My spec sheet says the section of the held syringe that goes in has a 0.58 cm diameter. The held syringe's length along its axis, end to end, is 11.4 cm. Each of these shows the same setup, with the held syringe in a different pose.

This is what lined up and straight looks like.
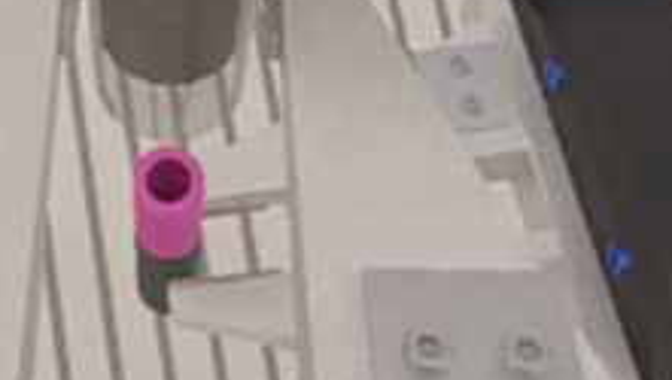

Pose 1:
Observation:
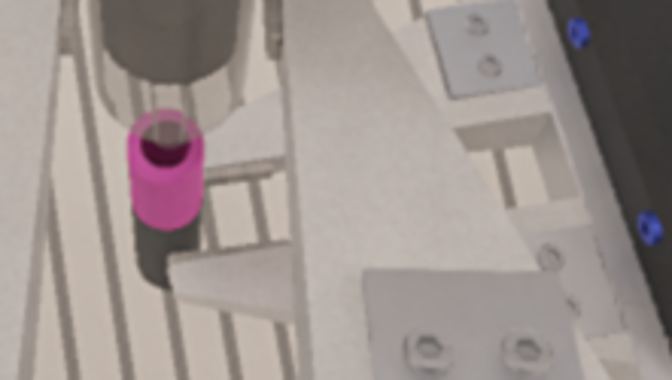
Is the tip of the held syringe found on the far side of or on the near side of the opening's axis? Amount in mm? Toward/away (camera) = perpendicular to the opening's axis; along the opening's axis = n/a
1 mm to the far side
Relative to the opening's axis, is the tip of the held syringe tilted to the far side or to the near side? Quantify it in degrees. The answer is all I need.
1° to the near side

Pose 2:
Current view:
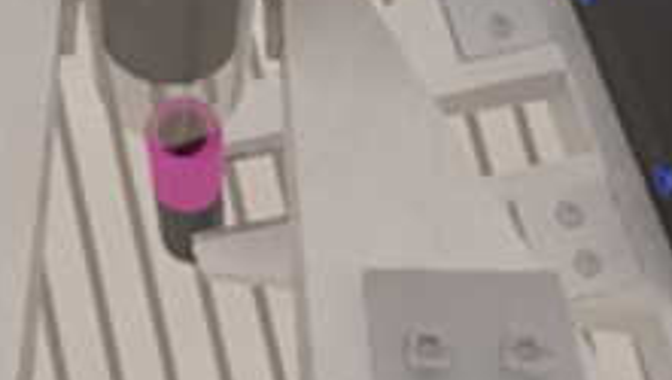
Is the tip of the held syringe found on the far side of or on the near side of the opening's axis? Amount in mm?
0 mm
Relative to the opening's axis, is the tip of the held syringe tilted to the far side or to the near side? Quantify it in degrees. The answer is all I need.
3° to the near side

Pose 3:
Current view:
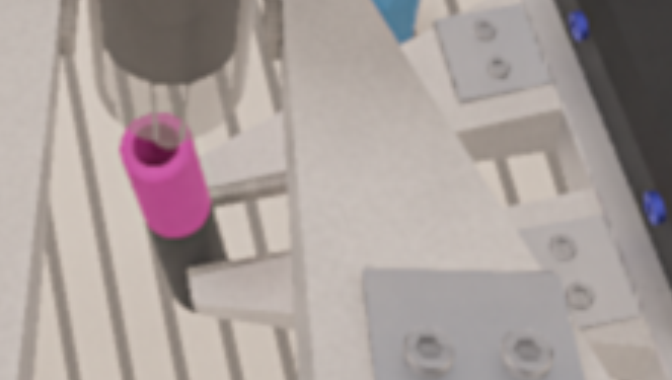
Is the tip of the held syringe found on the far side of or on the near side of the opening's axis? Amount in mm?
4 mm to the near side
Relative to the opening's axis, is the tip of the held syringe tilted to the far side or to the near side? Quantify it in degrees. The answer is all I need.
8° to the far side

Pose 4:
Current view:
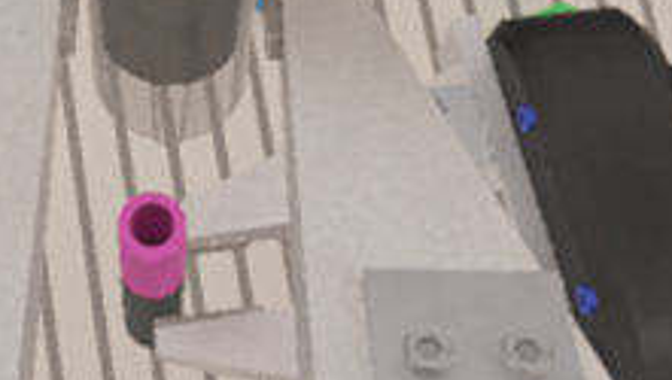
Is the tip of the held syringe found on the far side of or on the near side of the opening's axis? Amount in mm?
3 mm to the far side
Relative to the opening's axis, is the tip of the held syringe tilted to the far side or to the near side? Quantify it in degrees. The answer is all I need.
0°

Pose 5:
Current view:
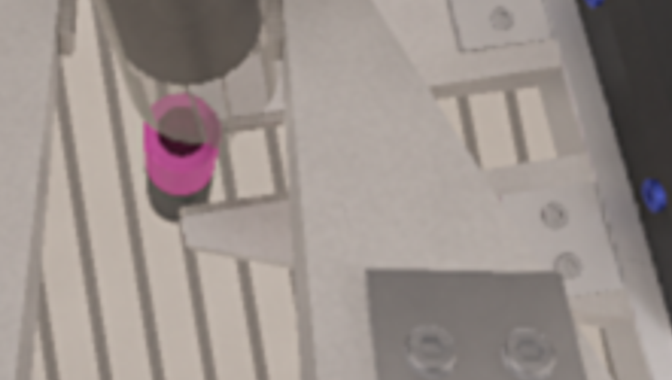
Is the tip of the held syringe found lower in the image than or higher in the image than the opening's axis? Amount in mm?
1 mm lower
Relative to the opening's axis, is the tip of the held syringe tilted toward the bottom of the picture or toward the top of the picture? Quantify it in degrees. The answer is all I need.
11° down
